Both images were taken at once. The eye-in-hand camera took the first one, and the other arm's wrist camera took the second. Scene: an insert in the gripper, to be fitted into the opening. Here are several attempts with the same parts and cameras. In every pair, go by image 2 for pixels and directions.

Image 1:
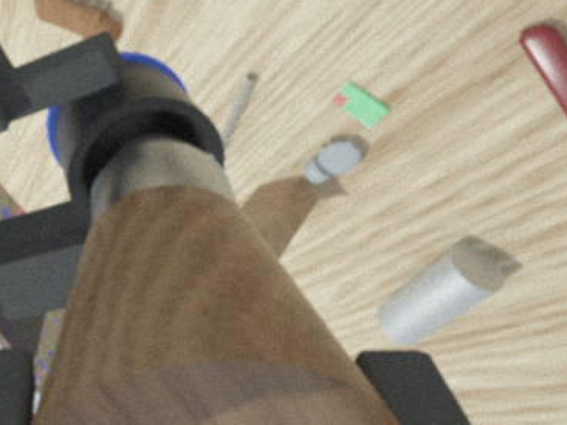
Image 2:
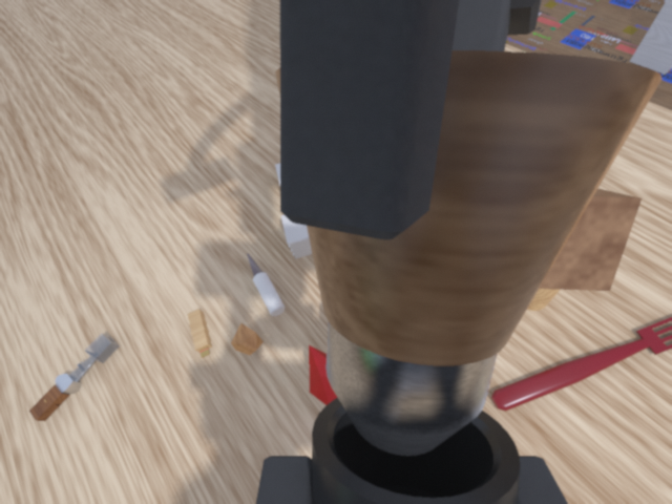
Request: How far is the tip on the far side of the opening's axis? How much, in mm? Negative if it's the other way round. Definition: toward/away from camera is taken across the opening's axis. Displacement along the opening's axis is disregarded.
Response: 1.2

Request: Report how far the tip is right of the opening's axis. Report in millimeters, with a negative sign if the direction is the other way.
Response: -2.1

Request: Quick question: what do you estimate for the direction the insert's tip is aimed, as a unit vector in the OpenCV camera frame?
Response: [-0.05, 0.94, 0.34]

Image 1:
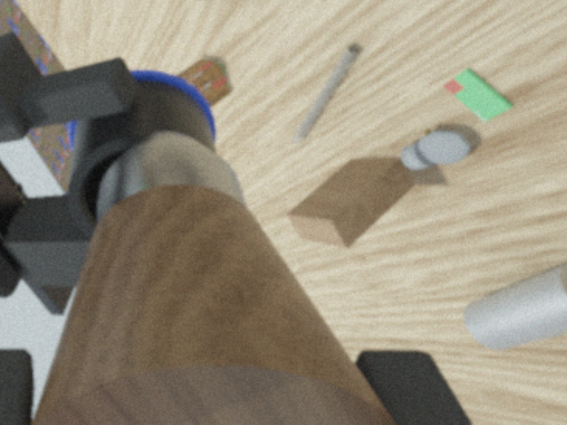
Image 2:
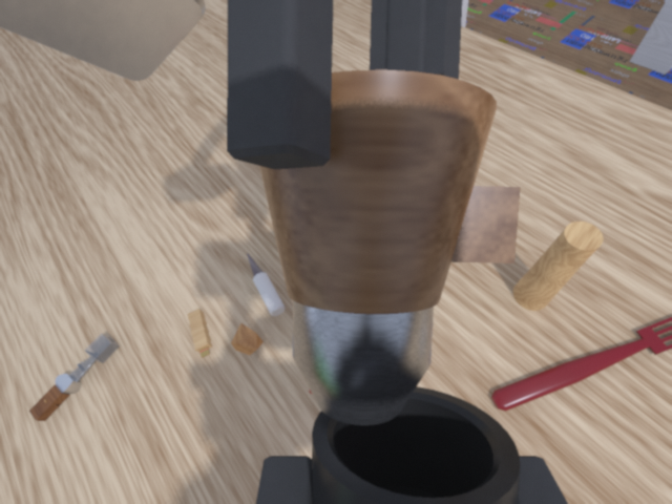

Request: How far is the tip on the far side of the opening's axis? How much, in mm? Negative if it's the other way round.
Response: 6.3

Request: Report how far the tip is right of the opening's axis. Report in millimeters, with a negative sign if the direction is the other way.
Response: -9.0

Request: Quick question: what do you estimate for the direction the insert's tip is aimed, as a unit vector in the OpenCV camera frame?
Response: [-0.02, 0.99, 0.11]

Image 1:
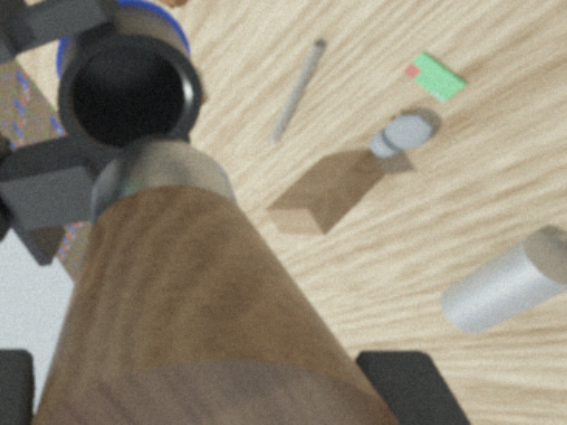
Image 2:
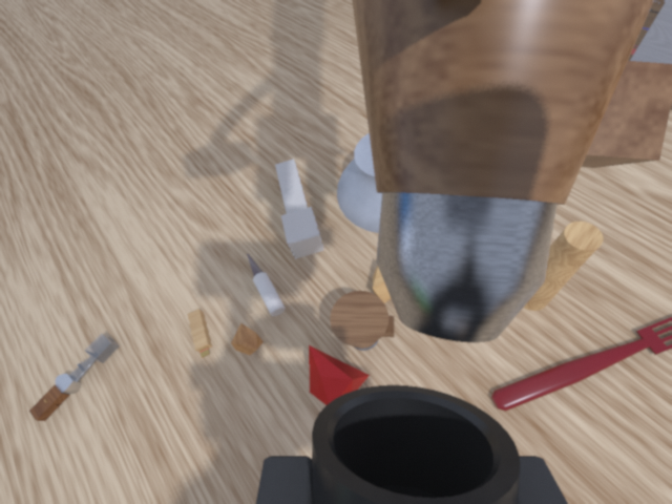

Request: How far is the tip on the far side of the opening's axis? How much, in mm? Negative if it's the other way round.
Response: 2.9

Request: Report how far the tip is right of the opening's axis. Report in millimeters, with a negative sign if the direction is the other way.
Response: 5.5

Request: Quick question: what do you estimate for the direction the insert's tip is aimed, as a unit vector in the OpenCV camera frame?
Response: [-0.07, 0.99, 0.15]

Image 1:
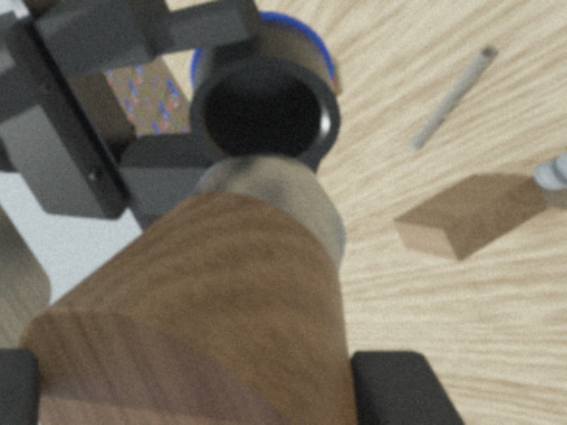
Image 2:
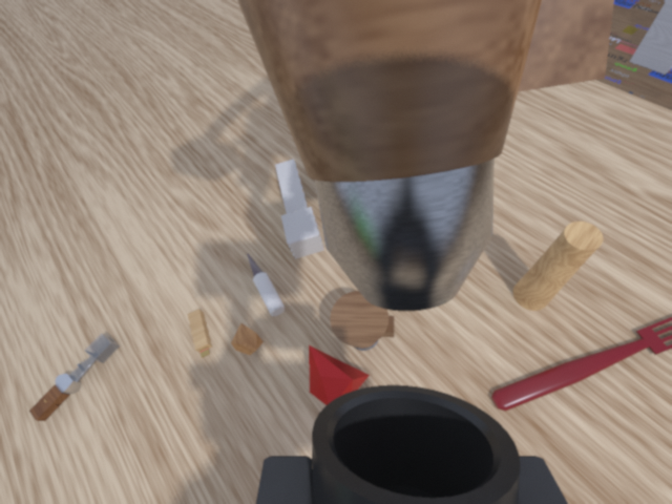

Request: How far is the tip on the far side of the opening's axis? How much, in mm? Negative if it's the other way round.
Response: 2.1

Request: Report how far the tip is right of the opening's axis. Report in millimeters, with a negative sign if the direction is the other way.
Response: -0.7

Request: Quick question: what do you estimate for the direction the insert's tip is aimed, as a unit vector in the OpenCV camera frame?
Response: [0.14, 0.92, 0.36]

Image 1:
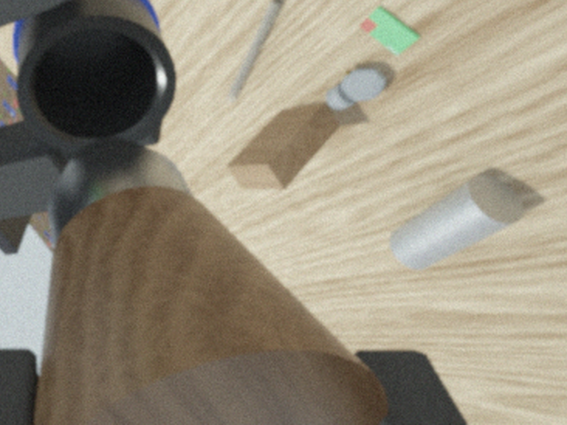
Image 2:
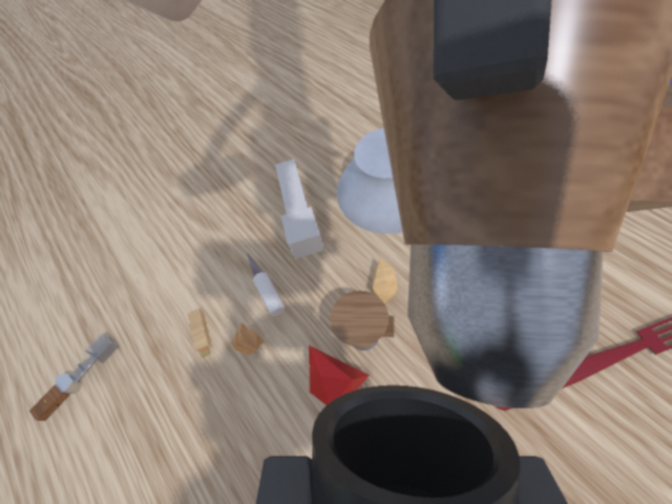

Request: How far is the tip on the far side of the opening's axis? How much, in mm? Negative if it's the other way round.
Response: -1.3

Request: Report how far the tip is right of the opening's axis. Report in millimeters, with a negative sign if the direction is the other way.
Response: 11.9

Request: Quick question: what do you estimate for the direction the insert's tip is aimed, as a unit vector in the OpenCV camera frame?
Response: [-0.04, 1.00, 0.02]

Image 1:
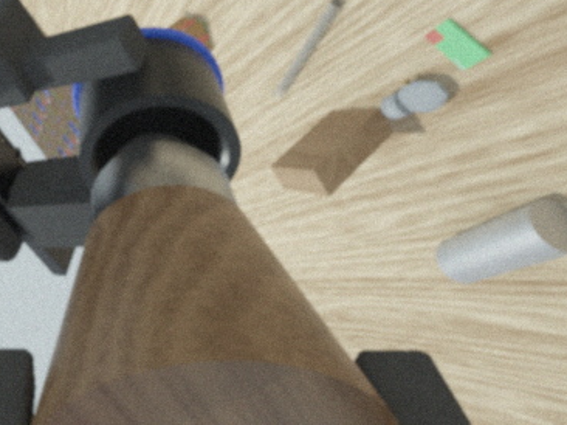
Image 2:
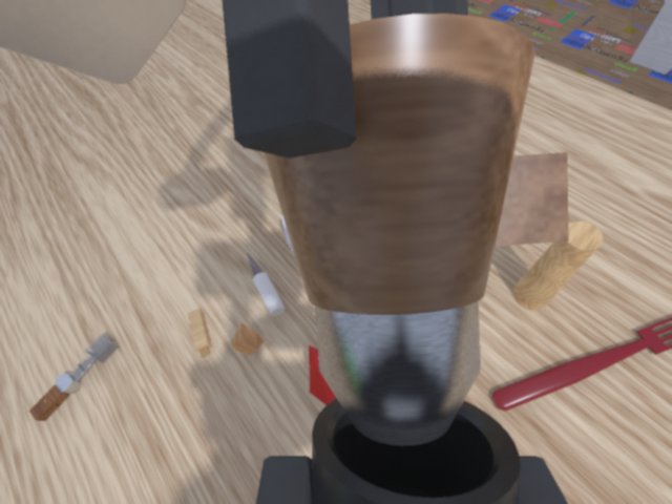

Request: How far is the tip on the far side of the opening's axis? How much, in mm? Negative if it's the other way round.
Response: -1.1

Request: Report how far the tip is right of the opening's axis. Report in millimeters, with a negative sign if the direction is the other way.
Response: -1.7

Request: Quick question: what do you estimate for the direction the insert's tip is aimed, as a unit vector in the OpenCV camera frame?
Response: [0.07, 0.99, 0.08]
